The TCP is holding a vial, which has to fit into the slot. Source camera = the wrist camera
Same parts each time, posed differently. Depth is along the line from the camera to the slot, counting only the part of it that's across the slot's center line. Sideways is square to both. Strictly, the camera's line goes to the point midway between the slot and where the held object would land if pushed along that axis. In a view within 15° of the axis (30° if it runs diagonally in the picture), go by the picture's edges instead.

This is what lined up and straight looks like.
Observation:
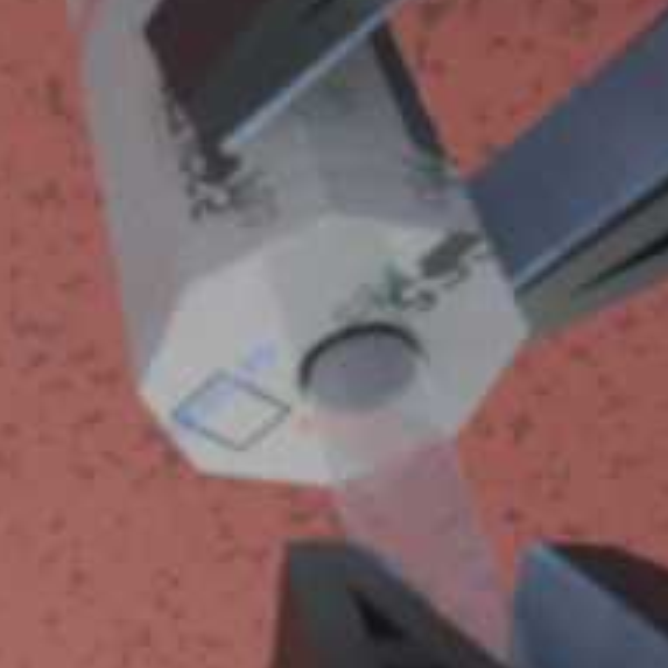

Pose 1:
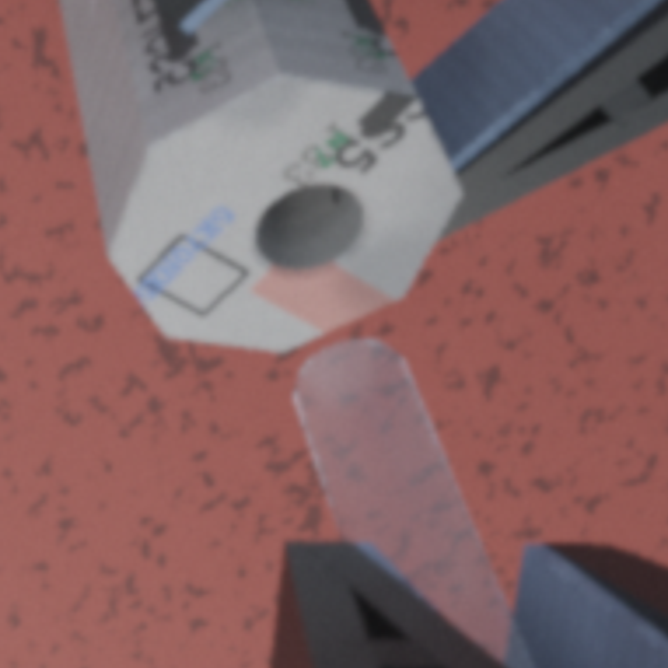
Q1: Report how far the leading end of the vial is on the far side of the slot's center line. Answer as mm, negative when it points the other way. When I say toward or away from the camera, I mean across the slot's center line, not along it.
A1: 1.3
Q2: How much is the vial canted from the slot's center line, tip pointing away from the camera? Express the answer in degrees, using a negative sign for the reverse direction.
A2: -1
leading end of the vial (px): [347, 376]
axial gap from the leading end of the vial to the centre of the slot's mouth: 16.8 mm

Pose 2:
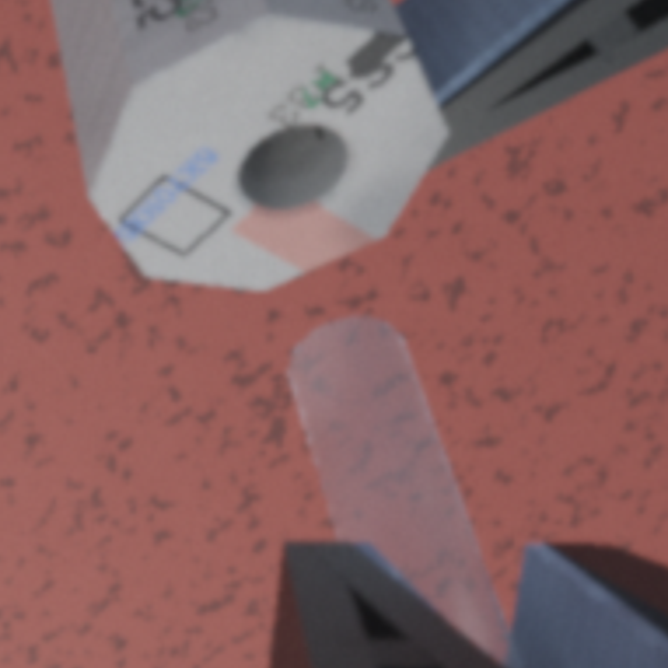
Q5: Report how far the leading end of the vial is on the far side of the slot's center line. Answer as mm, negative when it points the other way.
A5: 1.4
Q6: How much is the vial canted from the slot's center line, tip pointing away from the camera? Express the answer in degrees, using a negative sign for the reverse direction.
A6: -4
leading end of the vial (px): [343, 350]
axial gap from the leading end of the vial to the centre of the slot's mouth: 19.6 mm

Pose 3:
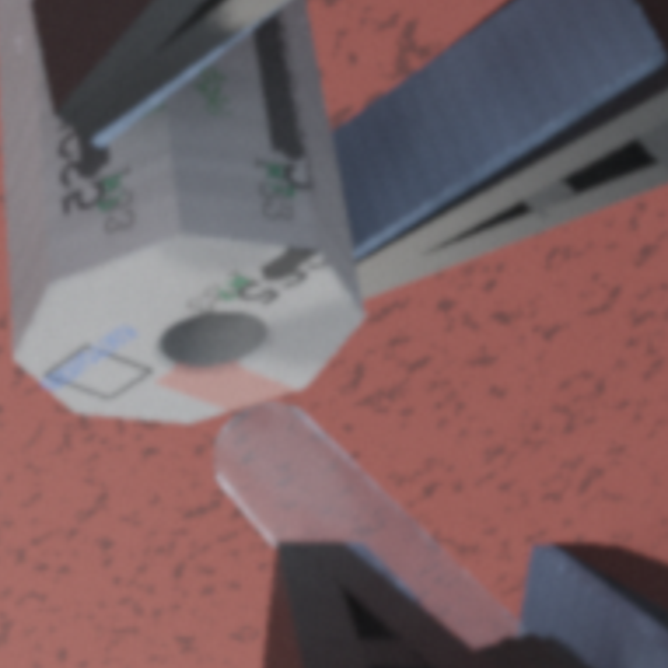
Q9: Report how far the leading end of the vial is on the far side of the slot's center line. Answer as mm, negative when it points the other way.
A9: -1.1
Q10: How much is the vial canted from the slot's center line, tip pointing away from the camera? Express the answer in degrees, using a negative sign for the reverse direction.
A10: 28
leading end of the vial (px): [258, 445]
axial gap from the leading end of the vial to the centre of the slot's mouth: 11.1 mm
